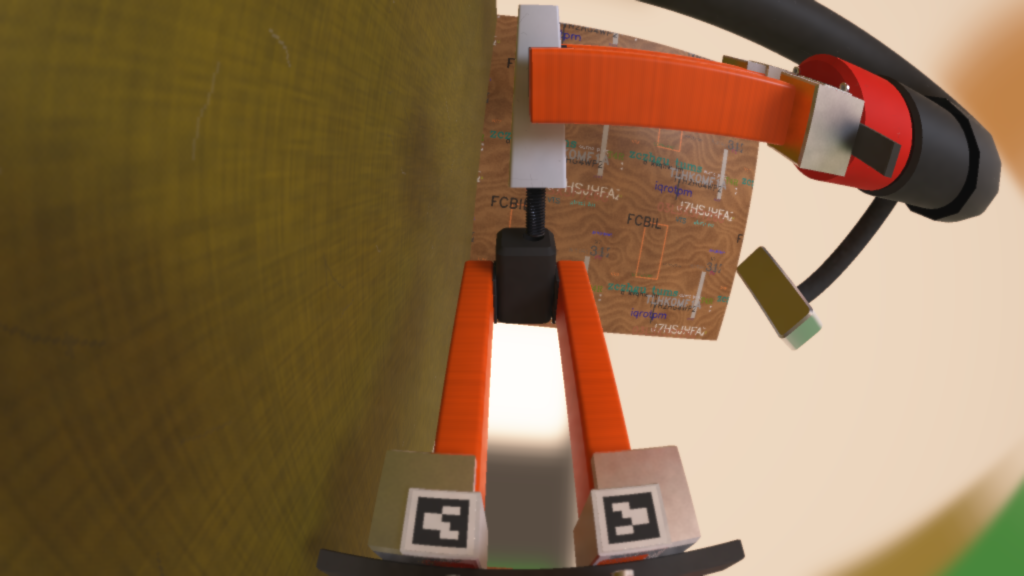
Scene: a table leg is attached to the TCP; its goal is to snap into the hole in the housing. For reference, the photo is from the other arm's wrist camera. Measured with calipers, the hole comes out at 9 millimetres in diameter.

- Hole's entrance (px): [533, 235]
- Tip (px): [535, 233]
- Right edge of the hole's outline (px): [544, 236]
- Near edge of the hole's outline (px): [533, 241]
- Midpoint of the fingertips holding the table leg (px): [527, 77]
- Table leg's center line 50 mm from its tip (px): [537, 107]
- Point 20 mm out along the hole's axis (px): [534, 191]
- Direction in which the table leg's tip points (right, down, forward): [0.00, 0.87, 0.49]
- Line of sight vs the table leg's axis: 69°
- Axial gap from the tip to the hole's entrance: 0.0027 m
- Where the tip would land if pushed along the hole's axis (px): [534, 239]
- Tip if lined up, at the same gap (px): [533, 230]
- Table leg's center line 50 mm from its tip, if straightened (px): [538, 109]
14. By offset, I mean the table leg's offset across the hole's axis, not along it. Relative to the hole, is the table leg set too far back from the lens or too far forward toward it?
Too far forward toward the lens, 2.8 mm.
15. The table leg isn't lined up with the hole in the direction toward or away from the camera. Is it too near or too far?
Too near
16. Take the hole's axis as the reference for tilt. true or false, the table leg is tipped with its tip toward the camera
true
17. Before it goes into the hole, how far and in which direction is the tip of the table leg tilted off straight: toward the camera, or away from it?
8° toward the camera
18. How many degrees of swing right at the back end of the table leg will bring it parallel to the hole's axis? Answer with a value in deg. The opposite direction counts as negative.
+1
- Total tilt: 8°
